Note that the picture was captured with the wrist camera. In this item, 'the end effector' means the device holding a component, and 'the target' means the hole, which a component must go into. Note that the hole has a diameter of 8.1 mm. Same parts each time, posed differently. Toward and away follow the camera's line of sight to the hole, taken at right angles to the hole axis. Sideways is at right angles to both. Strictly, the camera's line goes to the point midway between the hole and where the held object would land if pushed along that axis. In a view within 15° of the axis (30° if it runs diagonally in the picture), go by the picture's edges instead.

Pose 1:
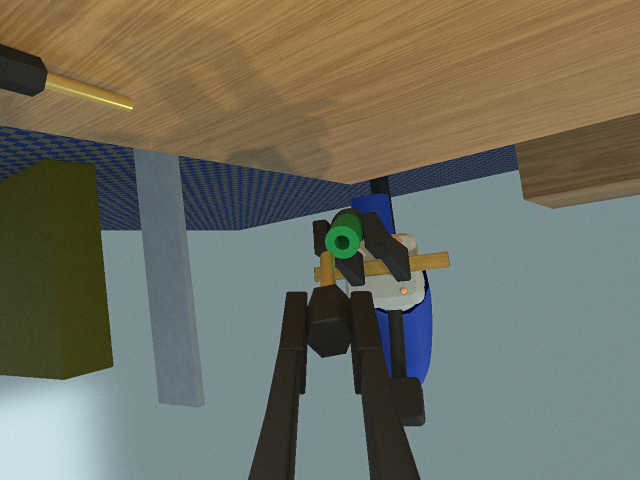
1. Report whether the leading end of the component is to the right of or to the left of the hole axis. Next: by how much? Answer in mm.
left, 3 mm
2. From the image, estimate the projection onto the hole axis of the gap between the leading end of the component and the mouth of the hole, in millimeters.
13 mm

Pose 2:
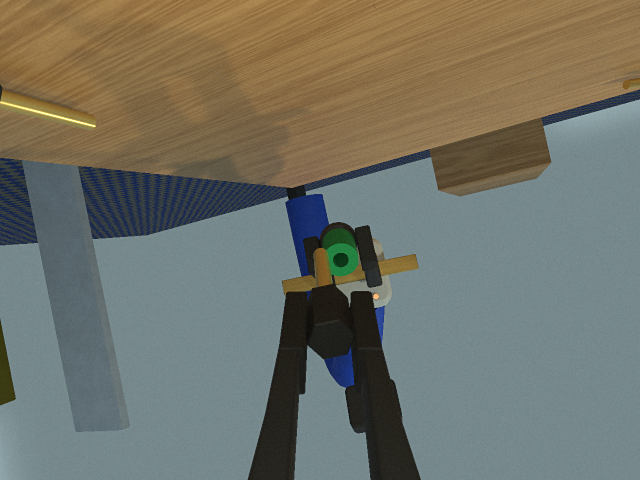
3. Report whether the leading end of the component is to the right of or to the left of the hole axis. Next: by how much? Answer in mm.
left, 10 mm
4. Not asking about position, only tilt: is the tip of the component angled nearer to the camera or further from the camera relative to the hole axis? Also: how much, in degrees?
nearer, 2 degrees
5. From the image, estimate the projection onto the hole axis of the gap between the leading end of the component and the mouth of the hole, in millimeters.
1 mm

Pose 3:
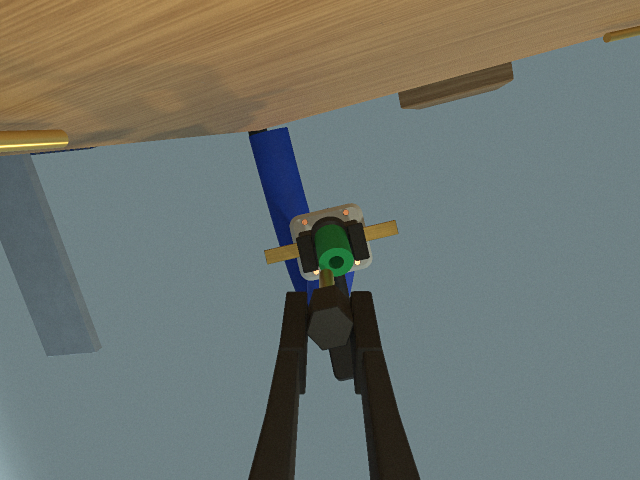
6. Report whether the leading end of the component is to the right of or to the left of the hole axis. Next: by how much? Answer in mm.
left, 6 mm
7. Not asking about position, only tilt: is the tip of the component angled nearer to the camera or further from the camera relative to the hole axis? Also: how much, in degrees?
further, 24 degrees
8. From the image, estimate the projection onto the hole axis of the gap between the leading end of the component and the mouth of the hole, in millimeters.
5 mm

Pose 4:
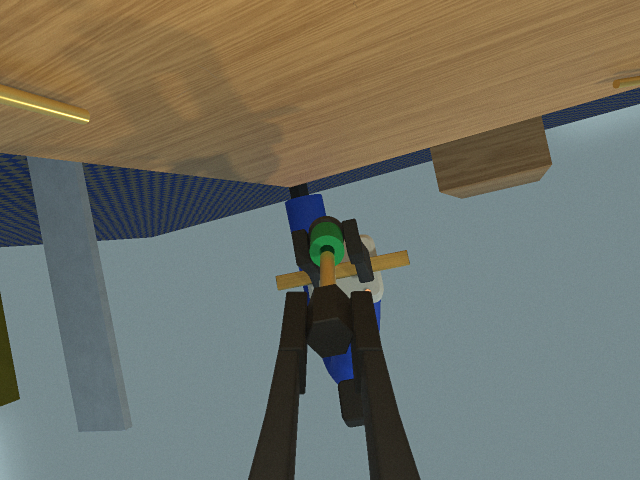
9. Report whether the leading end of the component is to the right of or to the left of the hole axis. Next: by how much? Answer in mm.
0 mm
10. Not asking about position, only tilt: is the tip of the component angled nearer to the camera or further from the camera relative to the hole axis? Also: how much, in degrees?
0 degrees
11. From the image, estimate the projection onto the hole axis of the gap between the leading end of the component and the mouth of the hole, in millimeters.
8 mm

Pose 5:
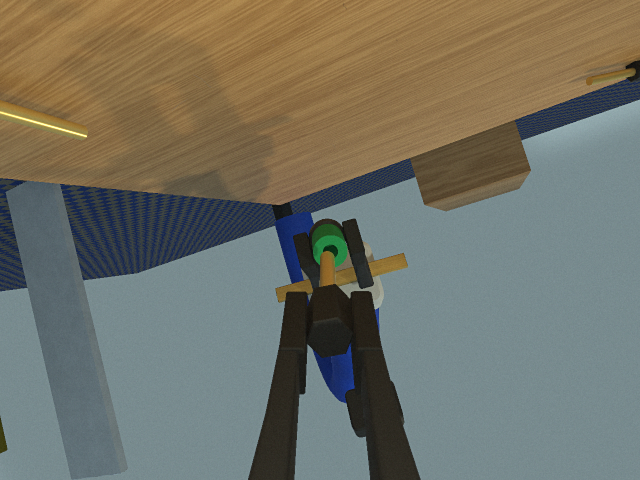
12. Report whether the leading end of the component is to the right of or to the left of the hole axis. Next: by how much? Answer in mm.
left, 2 mm
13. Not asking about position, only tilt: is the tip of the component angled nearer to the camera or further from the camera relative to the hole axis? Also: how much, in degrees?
nearer, 3 degrees
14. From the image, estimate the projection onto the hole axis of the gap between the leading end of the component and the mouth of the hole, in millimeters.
10 mm
